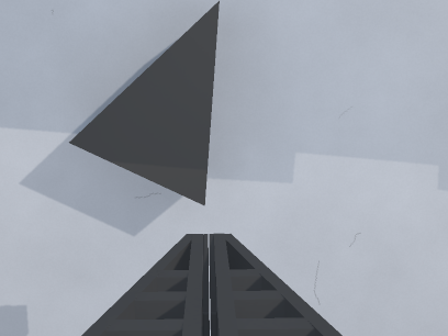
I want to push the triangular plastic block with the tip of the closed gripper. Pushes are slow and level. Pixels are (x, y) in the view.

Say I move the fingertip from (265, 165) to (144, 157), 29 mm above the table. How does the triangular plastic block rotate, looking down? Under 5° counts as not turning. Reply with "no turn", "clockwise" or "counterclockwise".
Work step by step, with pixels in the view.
In the view, it goes mostly left.
The center of mass is at (167, 111). Projected to the push's height, it's at (165, 115).
The push's line passes below the center of mass.
Pushing left, below the center of mass, turns it clockwise.
Answer: clockwise
